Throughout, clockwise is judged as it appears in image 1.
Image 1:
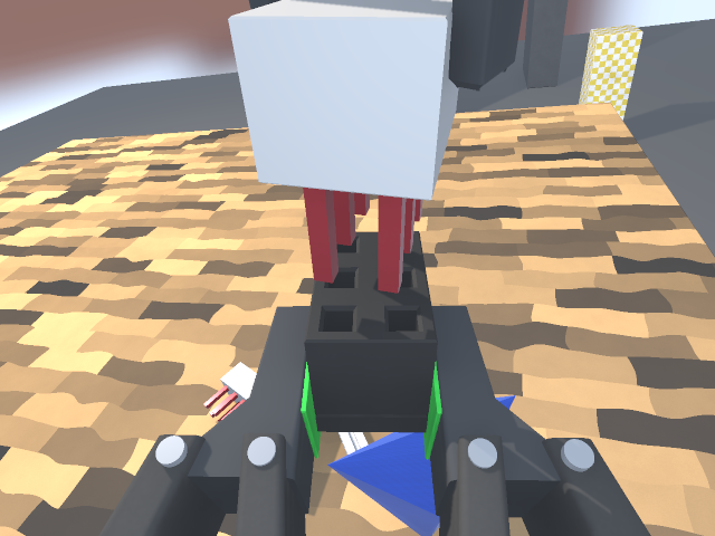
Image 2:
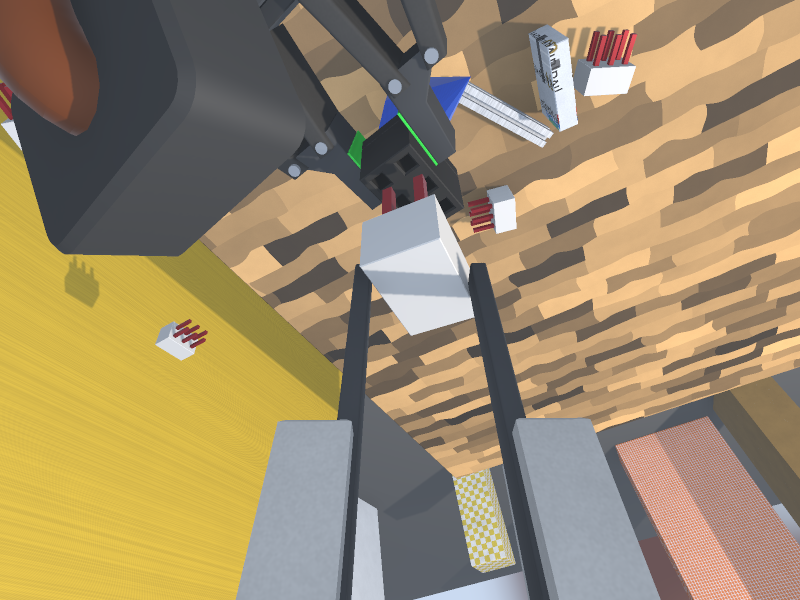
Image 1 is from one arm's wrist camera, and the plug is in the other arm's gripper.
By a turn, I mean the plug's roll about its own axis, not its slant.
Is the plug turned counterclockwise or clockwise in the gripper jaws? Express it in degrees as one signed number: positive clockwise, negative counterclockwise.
-24
